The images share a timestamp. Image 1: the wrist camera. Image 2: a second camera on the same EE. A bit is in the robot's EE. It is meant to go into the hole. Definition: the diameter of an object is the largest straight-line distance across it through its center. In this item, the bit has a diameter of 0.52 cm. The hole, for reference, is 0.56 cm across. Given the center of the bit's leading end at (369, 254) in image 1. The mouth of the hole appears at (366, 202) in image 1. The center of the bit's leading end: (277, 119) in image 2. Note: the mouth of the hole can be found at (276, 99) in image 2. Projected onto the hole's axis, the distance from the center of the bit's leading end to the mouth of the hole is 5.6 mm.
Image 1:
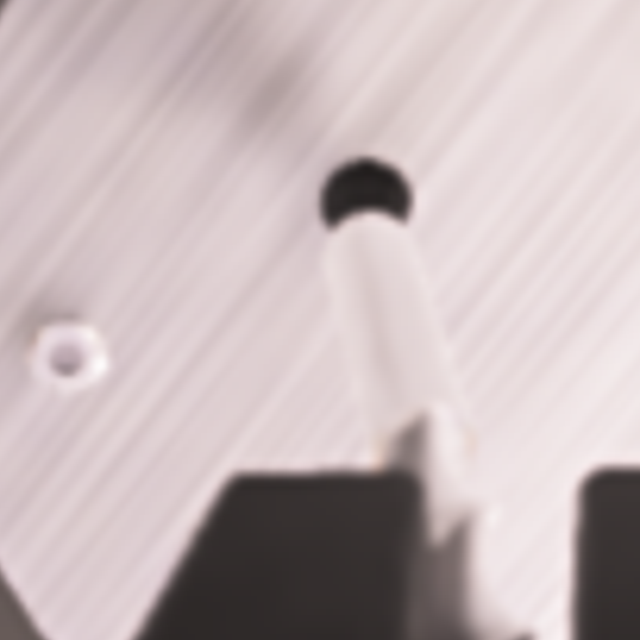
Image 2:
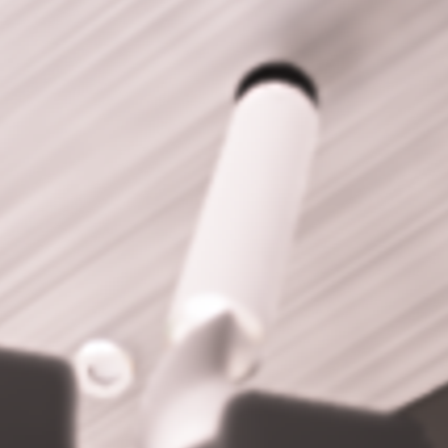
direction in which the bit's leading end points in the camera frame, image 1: [-0.17, -0.34, 0.92]
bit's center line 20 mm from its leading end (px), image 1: (406, 387)
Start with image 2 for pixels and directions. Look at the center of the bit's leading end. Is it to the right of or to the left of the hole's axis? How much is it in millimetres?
0.2 mm right
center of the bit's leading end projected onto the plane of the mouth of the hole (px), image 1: (364, 221)
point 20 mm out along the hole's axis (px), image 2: (255, 239)
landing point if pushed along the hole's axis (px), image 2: (282, 84)
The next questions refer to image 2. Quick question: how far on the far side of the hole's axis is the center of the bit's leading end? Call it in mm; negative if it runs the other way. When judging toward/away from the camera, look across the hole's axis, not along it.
-1.1
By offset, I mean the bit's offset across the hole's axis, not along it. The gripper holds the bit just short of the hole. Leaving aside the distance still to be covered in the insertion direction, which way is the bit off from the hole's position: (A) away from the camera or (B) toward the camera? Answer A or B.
B
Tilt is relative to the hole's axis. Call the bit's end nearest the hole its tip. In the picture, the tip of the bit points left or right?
right
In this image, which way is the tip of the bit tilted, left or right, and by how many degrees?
Right, 3 degrees
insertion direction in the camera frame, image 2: [0.12, -0.40, 0.91]
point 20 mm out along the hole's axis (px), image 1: (382, 328)
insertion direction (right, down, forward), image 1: [-0.12, -0.35, 0.93]
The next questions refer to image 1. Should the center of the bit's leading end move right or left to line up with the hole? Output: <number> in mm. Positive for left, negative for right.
-0.2
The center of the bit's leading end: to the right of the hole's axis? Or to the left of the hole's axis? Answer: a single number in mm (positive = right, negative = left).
-0.2
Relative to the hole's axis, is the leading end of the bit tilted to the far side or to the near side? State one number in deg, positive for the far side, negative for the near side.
0
